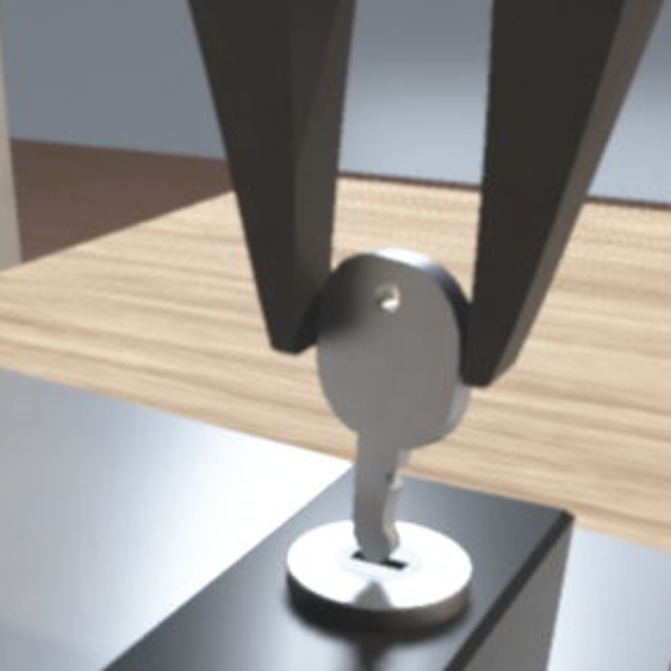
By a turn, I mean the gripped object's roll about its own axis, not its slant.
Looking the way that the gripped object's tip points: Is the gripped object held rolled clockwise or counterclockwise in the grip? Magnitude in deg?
Clockwise, 19°
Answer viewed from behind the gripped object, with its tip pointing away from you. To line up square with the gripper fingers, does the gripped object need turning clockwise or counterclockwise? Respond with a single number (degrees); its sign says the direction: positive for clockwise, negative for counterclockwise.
-19
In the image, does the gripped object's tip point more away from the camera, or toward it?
Away
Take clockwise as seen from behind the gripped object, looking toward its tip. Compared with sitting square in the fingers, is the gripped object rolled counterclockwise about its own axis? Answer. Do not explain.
No
